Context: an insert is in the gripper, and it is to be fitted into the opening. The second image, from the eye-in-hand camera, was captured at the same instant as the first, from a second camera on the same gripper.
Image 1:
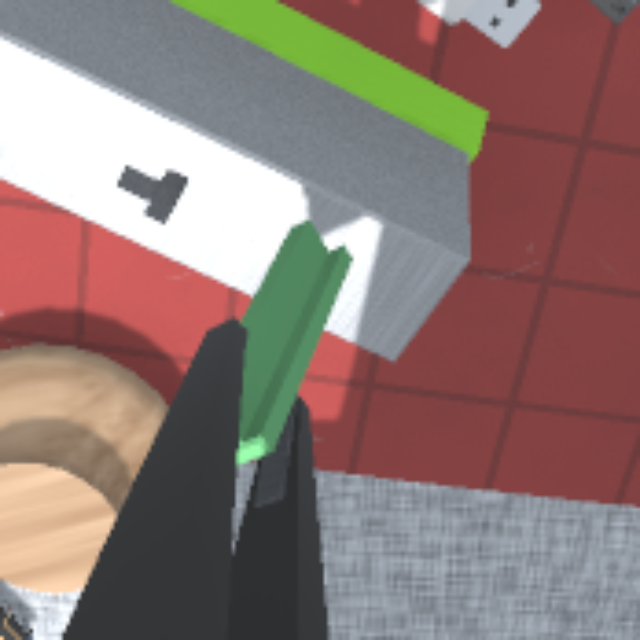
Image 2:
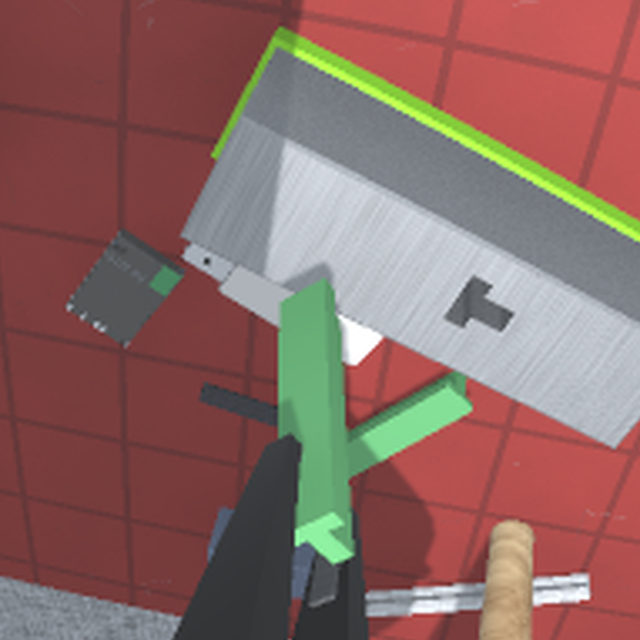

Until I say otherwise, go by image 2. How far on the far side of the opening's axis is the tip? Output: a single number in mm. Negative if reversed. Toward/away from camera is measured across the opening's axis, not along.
-2
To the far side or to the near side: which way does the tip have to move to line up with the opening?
far side
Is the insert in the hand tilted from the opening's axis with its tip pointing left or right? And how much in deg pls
8 deg left
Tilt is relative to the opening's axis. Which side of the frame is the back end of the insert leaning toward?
Right
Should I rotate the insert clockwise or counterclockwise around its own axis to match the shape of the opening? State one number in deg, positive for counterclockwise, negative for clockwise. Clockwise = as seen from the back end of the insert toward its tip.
30
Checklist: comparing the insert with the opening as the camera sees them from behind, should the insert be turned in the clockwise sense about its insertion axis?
No
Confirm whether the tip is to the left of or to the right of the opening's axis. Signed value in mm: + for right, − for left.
-32
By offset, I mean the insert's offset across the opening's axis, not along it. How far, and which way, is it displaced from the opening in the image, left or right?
32 mm left
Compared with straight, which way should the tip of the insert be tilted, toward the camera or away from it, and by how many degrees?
Away from the camera, 6°
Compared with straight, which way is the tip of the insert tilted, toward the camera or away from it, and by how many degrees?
Toward the camera, 6°
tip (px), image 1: [315, 244]
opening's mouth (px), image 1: [149, 188]
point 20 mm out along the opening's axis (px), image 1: [126, 251]
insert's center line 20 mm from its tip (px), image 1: [288, 301]
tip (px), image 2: [317, 305]
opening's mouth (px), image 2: [483, 310]
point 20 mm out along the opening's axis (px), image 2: [482, 368]
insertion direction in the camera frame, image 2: [0.00, -0.60, 0.80]
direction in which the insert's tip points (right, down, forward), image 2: [-0.13, -0.69, 0.72]
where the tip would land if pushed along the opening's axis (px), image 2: [322, 282]
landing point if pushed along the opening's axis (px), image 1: [319, 217]
